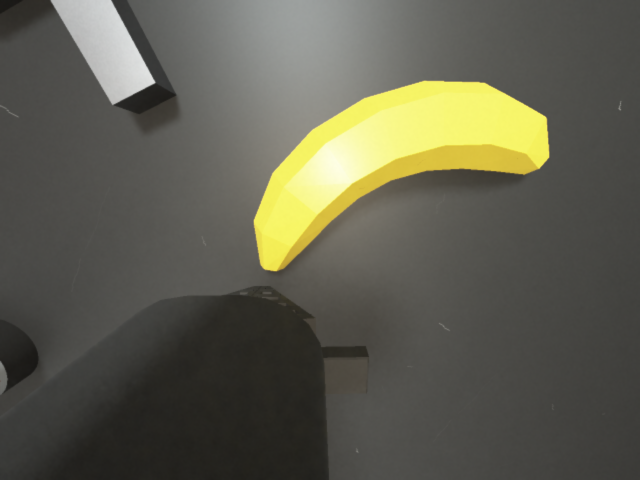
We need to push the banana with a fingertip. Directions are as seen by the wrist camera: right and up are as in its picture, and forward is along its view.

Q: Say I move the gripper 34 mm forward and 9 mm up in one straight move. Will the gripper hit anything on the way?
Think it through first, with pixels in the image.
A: Path of the gripper's tip: (262, 297) to (273, 272)
Height above the table: 8 mm to -28 mm
After 9 mm, a finger hits the table at (265, 279).
Answer: Yes

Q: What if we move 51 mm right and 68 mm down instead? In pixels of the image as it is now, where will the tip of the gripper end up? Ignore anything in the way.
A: (357, 425)

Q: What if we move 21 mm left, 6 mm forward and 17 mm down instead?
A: (227, 326)

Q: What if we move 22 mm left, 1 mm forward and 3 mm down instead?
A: (222, 303)
